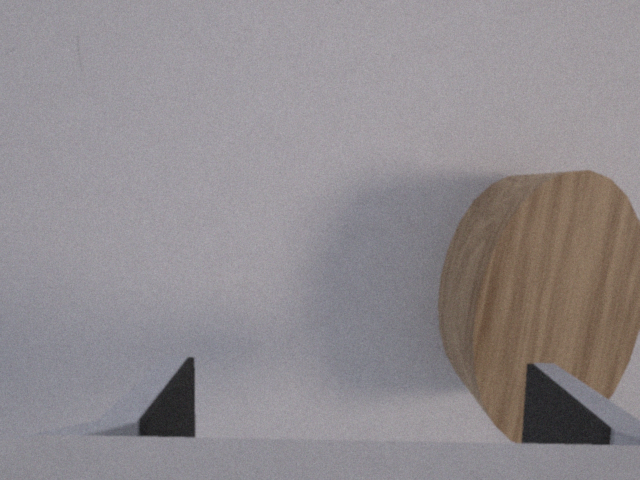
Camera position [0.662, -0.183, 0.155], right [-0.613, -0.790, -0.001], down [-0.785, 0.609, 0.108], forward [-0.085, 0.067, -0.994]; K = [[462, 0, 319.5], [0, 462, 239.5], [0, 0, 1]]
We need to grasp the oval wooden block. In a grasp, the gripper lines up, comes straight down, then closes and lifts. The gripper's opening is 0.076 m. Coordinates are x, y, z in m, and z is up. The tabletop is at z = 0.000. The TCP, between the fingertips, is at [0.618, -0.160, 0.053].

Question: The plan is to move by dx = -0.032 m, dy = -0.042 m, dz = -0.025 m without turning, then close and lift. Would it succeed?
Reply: Yes.
